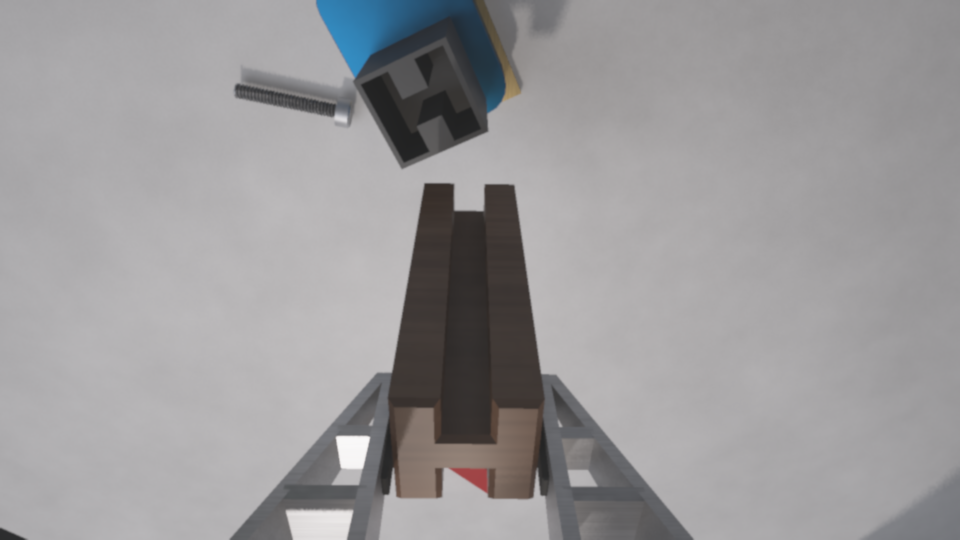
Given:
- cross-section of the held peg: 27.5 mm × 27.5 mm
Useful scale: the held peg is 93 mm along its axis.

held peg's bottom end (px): (468, 221)
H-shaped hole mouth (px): (422, 107)
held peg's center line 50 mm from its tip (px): (467, 316)
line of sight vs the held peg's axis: 27.9°
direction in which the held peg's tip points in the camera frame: [-0.01, -0.54, 0.84]
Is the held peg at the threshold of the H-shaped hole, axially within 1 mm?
no
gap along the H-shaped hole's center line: 14 mm
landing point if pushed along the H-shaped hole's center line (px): (469, 202)
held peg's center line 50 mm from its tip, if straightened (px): (467, 316)
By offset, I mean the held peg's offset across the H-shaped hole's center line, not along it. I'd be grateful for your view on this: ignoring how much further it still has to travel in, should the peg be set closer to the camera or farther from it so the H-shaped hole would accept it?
closer
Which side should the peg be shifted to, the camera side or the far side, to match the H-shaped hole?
The camera side, 30 mm.
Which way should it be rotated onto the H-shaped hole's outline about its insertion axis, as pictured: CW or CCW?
CCW
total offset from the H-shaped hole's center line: 35 mm
